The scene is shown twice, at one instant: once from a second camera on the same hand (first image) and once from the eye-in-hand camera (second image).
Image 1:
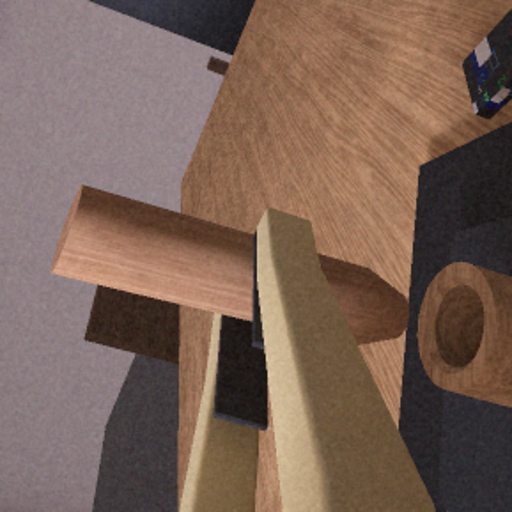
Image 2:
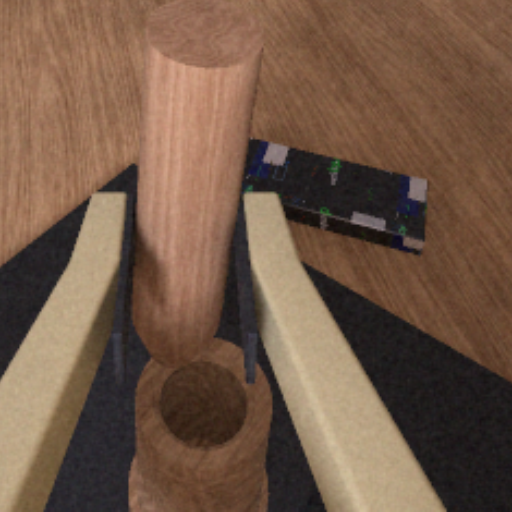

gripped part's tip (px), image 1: (395, 315)
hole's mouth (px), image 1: (453, 323)
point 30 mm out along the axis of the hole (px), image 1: (354, 293)
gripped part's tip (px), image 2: (172, 342)
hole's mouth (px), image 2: (203, 397)
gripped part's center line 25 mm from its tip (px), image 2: (179, 276)
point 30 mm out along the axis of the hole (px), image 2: (209, 312)
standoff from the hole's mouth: 11.9 mm
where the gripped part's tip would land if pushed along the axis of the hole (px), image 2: (171, 374)
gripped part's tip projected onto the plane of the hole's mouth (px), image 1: (431, 326)
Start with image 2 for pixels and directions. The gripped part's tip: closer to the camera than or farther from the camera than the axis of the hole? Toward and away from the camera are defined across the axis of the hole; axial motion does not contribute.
farther
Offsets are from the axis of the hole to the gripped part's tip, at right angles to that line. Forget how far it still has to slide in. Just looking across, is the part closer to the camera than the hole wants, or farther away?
farther away
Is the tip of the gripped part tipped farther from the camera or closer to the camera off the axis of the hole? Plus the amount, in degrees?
5 degrees farther
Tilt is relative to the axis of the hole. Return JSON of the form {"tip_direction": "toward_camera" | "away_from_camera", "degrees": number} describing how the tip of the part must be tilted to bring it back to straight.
{"tip_direction": "toward_camera", "degrees": 5}
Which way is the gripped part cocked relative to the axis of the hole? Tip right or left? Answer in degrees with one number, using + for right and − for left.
-3
